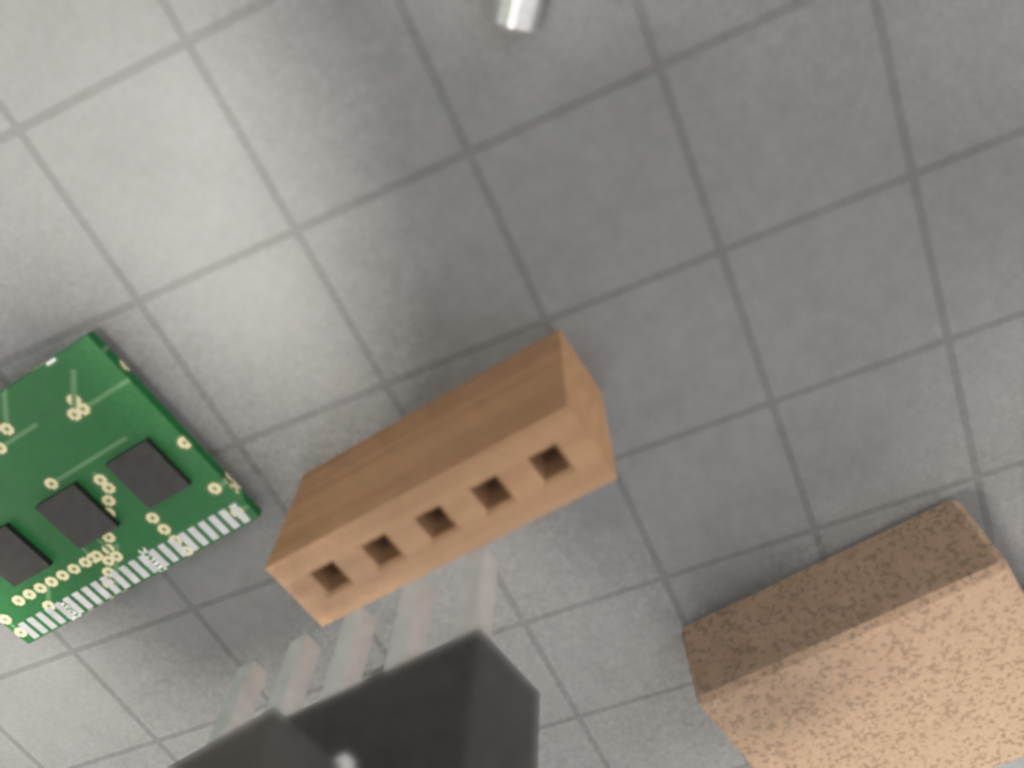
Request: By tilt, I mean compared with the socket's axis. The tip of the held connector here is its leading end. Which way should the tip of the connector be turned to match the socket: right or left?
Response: Left
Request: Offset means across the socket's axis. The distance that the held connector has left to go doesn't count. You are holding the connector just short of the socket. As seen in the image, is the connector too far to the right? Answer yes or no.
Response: No
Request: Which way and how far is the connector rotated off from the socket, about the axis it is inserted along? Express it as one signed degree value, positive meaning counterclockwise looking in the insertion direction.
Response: +2°
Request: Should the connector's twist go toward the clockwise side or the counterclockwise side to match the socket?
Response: clockwise
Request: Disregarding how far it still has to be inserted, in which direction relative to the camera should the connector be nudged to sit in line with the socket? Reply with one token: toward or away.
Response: toward
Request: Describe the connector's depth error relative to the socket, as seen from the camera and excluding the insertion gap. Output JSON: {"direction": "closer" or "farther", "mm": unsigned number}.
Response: {"direction": "farther", "mm": 4.4}
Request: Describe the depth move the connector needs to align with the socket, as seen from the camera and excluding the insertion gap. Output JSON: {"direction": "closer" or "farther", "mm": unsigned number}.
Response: {"direction": "closer", "mm": 4.4}
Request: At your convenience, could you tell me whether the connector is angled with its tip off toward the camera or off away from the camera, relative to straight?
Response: Toward
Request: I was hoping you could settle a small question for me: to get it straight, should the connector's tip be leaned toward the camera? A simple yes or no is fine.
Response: No
